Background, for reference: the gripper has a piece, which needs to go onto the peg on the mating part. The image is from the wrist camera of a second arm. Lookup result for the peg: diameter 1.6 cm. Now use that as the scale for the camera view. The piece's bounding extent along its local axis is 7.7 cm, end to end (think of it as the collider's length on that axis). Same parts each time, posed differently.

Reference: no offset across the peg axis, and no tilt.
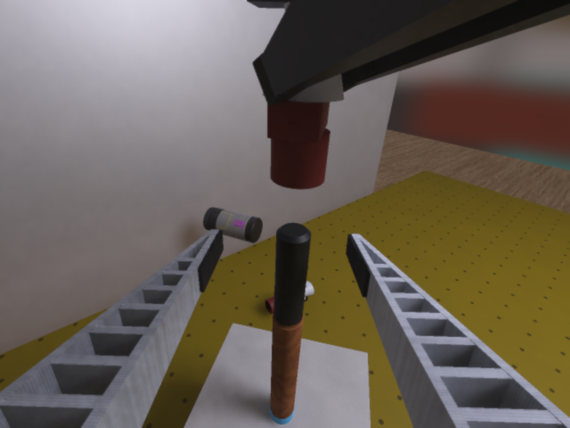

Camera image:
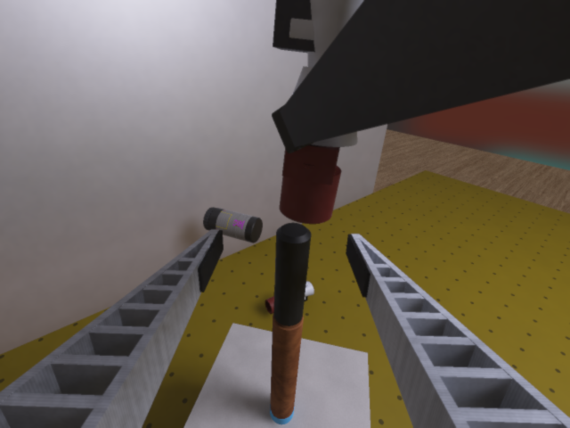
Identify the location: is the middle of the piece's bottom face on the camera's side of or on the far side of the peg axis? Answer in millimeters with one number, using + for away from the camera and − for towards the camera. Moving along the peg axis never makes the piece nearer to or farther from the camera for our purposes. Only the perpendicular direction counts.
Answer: -3.8
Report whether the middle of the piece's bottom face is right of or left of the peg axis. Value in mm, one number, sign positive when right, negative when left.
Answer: 4.3
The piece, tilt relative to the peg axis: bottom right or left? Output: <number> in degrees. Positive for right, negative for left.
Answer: -4
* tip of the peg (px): (293, 229)
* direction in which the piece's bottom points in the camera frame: [-0.11, 0.87, 0.47]

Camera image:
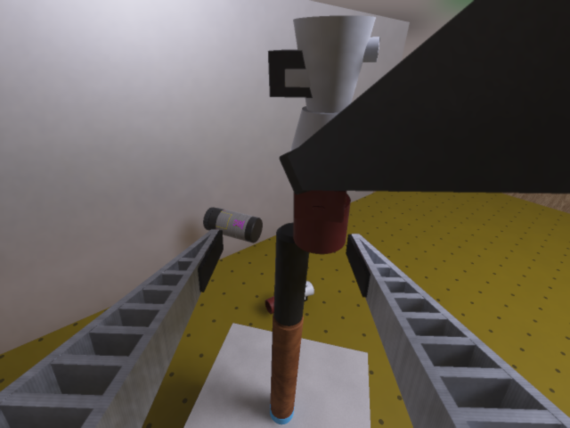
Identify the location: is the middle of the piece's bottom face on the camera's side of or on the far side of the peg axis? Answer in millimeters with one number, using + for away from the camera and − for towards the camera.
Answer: -6.1
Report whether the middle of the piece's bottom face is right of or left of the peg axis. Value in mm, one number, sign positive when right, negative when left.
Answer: 11.4
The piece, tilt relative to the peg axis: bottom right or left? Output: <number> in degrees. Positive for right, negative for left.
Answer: 3
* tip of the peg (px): (293, 229)
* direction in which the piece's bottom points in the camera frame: [0.01, 0.85, 0.52]
